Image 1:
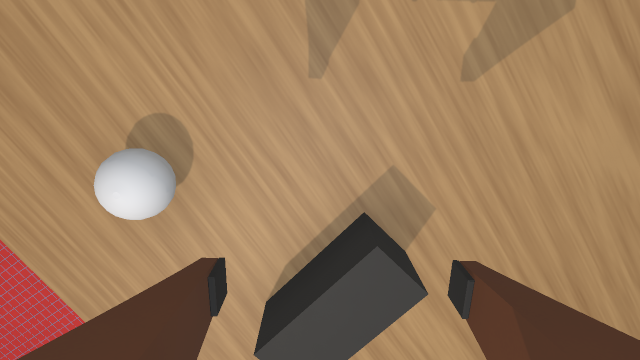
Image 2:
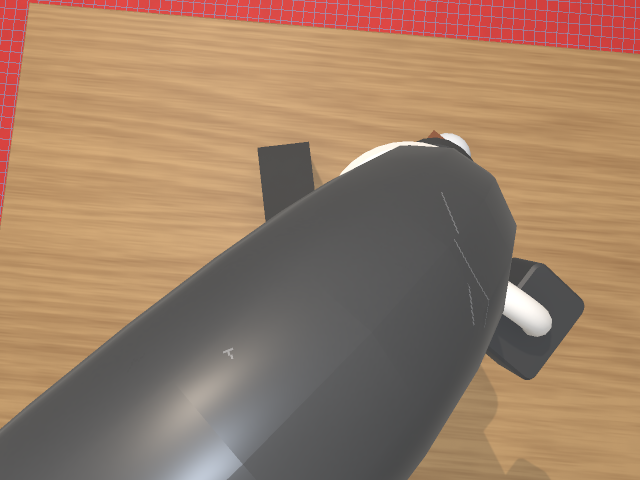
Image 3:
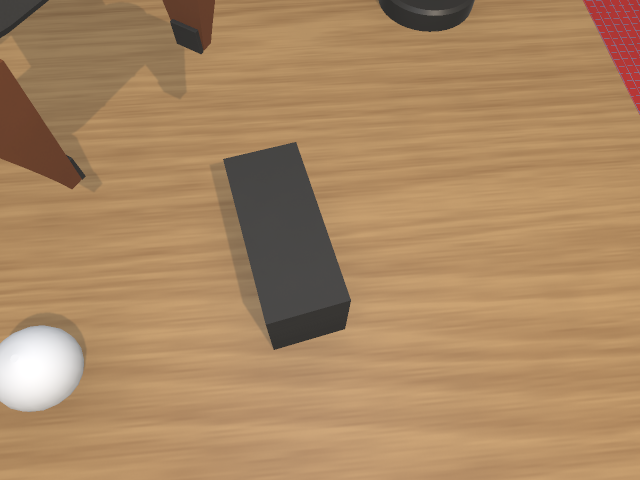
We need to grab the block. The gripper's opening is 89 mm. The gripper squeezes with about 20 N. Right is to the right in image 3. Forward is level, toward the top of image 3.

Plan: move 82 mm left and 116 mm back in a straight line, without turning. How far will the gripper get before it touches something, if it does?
All the way
